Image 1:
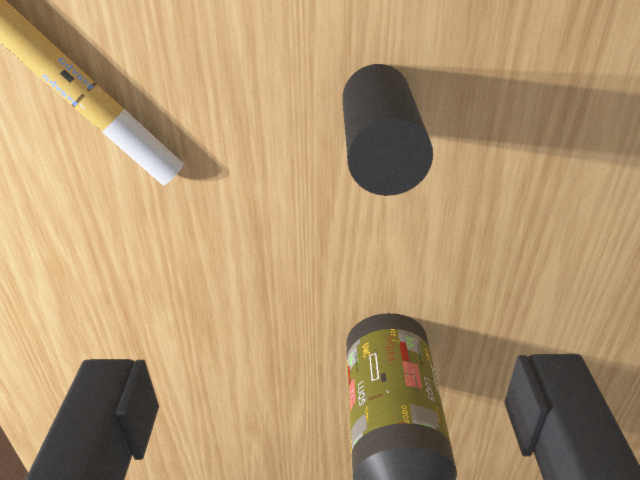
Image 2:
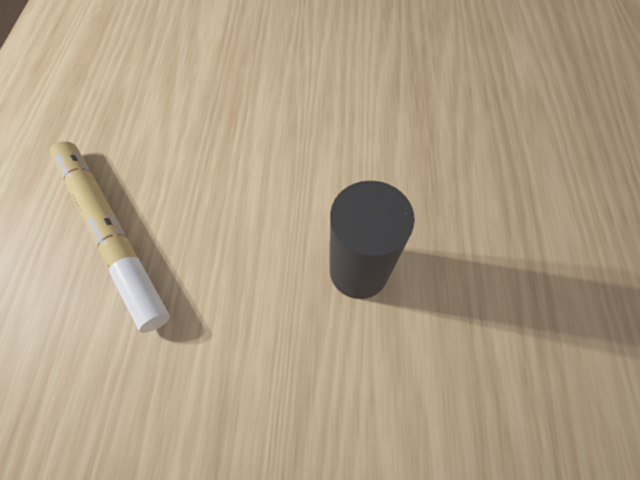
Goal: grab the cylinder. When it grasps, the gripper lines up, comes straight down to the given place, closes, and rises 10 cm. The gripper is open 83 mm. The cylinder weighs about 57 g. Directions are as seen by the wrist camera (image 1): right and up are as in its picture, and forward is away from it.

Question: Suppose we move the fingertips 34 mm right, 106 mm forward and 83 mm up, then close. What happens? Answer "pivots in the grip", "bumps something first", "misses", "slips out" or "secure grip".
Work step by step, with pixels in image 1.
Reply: Open fingertips: (309, 126) and (501, 123)
Their height above the table: 46 mm
Way in: clear.
The fingers overlap it by 23 mm from their tips.
Width at the pads: 33 mm
Once gripped, the pads press on it head-on.
Weight: about 57 g
Center of mass: (382, 124), 5 mm horizontally from the middle of where it's gripped
The pads can hold that.
Answer: secure grip
